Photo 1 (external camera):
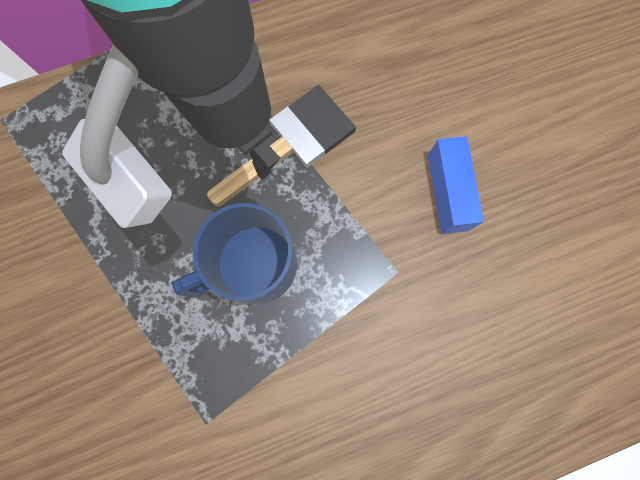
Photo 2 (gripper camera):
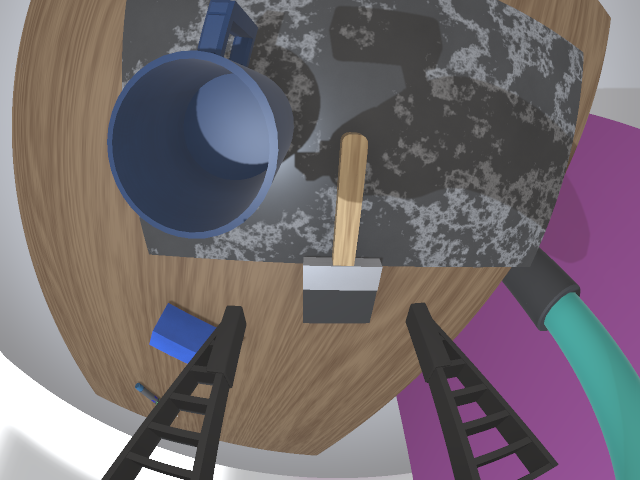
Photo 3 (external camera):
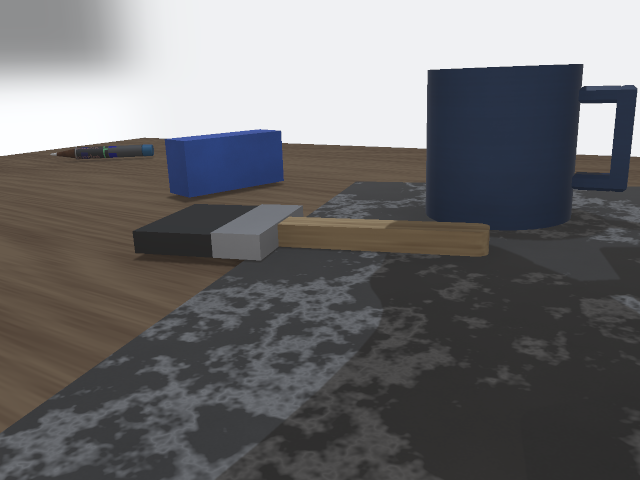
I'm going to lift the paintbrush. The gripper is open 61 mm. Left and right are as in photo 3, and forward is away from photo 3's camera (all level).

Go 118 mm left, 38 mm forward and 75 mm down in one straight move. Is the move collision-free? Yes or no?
Yes
